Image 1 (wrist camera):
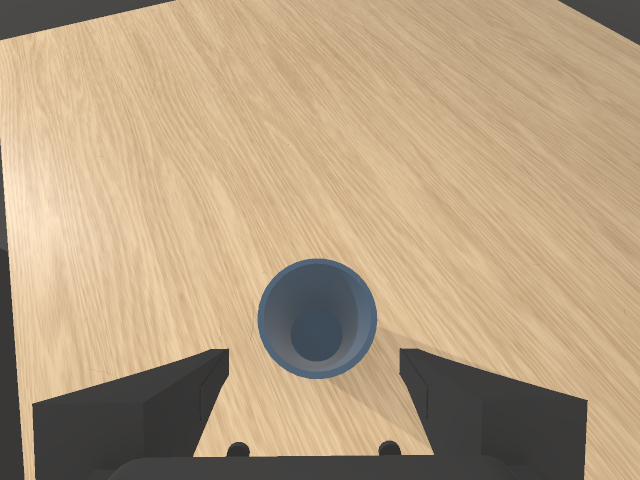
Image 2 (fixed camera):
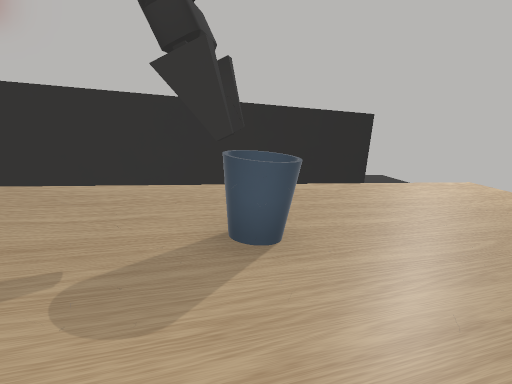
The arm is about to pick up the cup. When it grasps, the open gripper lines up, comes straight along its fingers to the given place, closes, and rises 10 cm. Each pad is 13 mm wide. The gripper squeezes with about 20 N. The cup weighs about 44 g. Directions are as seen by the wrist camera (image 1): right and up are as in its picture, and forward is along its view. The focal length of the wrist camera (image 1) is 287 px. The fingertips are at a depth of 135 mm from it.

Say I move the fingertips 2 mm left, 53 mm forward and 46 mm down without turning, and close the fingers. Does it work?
No.
